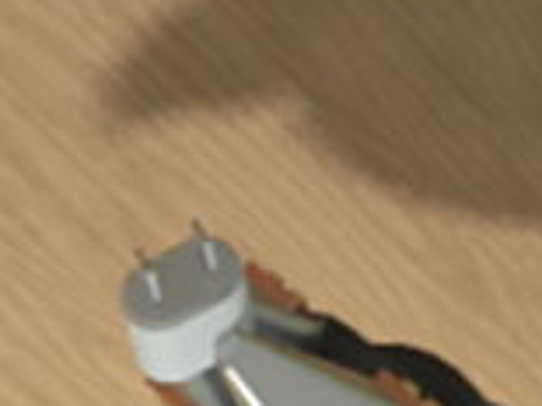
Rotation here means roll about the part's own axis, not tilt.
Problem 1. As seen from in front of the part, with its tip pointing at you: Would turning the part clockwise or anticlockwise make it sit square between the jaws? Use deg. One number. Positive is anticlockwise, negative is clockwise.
16
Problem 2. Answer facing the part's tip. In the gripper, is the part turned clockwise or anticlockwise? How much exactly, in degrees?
clockwise, 16 degrees
